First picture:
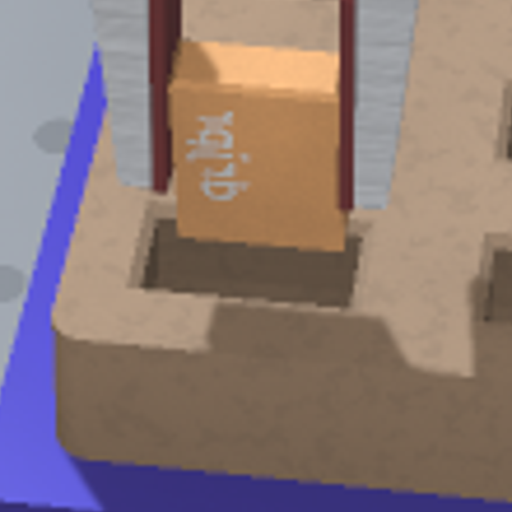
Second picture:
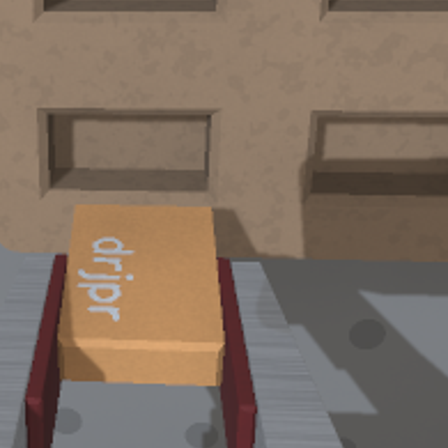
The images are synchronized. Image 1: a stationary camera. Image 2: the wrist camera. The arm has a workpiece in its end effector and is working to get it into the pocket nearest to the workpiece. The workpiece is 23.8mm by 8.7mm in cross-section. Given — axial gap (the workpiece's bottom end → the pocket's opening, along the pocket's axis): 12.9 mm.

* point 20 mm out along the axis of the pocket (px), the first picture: (252, 150)
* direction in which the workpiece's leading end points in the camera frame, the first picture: [0.02, 0.74, 0.67]
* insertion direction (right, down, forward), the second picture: [0.08, -0.38, 0.92]
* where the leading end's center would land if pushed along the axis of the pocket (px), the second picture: (143, 192)
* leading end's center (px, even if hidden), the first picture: (265, 224)
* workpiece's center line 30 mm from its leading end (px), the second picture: (140, 342)
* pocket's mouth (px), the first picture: (252, 254)

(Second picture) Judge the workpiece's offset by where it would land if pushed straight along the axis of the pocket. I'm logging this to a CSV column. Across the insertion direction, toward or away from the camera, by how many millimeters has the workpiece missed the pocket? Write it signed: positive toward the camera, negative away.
-7

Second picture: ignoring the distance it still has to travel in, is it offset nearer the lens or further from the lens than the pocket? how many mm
further from the lens, 7 mm
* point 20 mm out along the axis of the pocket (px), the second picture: (125, 200)
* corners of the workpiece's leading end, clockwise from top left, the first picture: (193, 198), (344, 211), (338, 250), (185, 236)

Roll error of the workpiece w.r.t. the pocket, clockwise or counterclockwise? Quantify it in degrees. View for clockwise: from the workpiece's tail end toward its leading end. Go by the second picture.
0 degrees
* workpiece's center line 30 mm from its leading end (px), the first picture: (259, 89)

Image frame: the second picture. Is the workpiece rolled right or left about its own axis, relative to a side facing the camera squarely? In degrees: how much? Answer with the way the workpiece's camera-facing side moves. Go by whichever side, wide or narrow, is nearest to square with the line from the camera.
0 degrees
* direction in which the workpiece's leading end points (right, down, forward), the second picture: [0.08, -0.54, 0.84]
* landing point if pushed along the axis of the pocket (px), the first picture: (265, 291)
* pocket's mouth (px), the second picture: (128, 156)
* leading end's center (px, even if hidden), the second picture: (142, 222)
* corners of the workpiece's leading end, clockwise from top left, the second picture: (81, 205), (205, 207), (203, 238), (82, 236)

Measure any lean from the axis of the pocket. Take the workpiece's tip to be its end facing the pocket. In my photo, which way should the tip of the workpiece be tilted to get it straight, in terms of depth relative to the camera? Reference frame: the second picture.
Away from the camera

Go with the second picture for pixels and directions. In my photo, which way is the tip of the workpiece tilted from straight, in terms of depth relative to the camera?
Toward the camera
